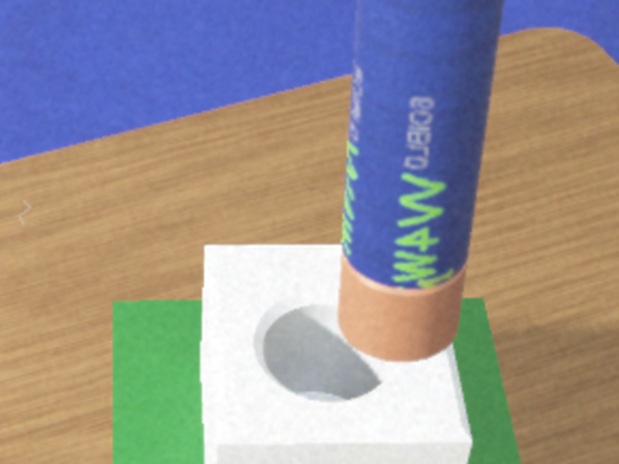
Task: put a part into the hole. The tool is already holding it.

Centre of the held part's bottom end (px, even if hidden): (396, 324)
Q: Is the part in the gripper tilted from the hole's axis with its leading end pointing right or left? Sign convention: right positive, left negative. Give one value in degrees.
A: +3
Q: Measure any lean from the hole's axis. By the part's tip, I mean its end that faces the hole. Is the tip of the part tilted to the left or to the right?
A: The tip is tilted to the right.
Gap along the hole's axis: 0.70 cm
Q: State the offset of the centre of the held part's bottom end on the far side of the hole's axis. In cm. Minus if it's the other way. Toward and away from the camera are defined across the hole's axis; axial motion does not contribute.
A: -0.11
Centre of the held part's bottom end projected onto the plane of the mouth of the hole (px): (390, 360)
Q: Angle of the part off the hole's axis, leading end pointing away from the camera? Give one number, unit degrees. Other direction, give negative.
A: -2
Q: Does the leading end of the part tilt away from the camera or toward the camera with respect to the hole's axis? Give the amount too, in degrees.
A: Toward, 2 degrees
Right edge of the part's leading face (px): (449, 330)
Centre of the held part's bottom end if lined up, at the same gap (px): (332, 309)
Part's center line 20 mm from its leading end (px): (408, 207)
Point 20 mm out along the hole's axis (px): (341, 237)
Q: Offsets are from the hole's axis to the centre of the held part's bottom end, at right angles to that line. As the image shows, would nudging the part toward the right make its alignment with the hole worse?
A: Yes
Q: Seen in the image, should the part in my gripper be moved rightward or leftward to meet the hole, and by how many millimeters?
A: Leftward, 8.4 mm
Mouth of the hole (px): (328, 344)
